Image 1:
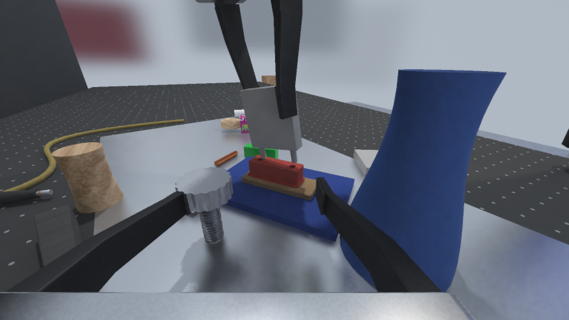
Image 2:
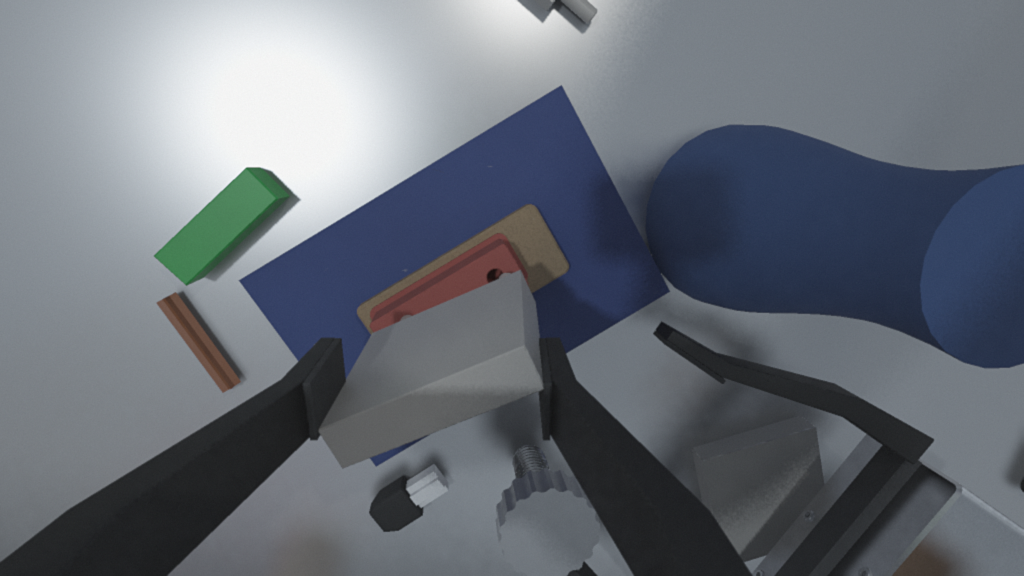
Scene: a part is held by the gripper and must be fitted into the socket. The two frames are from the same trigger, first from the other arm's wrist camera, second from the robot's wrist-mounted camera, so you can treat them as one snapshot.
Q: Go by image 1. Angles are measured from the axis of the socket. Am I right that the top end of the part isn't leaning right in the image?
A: Yes
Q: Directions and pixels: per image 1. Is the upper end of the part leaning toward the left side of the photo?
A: Yes
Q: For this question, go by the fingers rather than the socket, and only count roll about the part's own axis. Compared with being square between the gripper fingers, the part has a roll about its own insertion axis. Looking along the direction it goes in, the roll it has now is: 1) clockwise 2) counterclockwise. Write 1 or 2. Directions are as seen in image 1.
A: 2
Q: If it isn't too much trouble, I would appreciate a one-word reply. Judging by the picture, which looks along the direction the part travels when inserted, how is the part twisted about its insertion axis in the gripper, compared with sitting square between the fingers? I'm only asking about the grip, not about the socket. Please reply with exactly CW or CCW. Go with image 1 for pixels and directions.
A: CCW
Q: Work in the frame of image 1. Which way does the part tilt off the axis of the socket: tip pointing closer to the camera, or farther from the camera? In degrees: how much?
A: 2° closer
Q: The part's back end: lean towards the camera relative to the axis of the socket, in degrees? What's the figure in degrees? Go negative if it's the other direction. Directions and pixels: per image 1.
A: -2
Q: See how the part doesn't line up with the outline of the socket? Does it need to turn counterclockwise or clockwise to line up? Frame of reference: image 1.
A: counterclockwise
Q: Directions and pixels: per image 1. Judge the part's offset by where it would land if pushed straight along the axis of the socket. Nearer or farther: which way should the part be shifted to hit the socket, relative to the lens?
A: Farther
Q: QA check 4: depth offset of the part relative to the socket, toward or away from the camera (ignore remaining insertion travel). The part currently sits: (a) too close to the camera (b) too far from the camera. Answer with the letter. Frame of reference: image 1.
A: a
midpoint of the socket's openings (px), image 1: (275, 162)
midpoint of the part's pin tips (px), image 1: (278, 160)
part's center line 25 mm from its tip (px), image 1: (274, 138)
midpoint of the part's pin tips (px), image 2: (457, 301)
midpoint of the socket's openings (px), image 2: (449, 305)
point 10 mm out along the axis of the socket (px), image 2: (449, 311)
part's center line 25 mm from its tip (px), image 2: (450, 328)
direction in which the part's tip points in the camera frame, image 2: [0.00, -0.33, 0.95]
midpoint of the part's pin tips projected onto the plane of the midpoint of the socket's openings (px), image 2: (457, 299)
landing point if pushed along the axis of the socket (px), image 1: (278, 163)
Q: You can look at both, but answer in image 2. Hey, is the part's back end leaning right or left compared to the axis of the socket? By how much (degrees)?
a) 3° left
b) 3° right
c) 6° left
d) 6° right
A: c
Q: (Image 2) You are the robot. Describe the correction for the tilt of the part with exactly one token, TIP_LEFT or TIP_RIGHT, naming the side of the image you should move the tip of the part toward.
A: TIP_LEFT
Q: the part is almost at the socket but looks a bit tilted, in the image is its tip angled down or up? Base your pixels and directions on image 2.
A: its tip is angled up.
